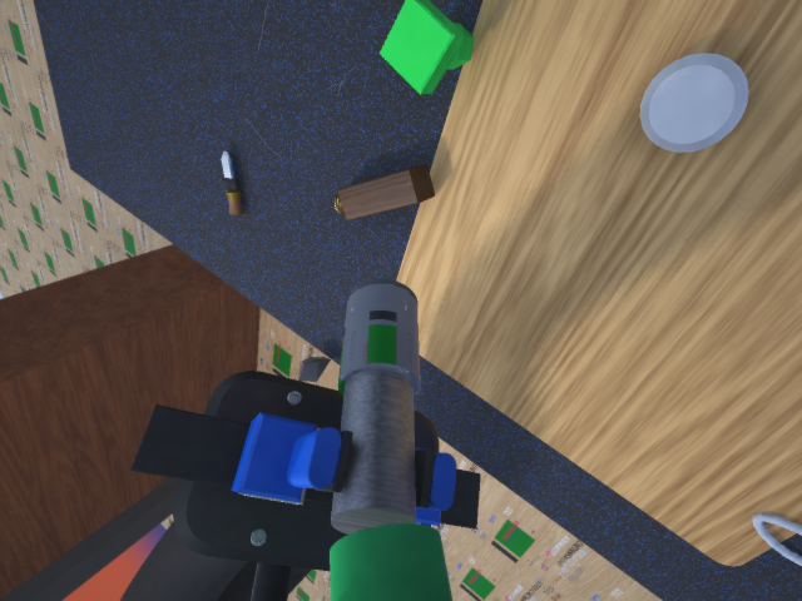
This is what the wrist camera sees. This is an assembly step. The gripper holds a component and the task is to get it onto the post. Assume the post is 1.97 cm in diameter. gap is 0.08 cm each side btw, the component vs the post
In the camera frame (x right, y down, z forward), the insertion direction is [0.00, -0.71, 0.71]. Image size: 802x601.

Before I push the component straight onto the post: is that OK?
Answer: No. Tilt the component's back end 8 deg left, pivoting on its leading end. Shift the component 2.8 mm left and 4.3 mm away from the camera. Then slide it straight on.
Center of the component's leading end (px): (385, 543)
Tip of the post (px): (373, 523)
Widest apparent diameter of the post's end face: 86 px
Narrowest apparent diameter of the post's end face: 30 px
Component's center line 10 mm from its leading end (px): (391, 597)
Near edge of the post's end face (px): (373, 507)
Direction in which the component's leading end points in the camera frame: [-0.14, -0.70, 0.70]
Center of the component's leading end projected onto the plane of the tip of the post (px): (386, 516)
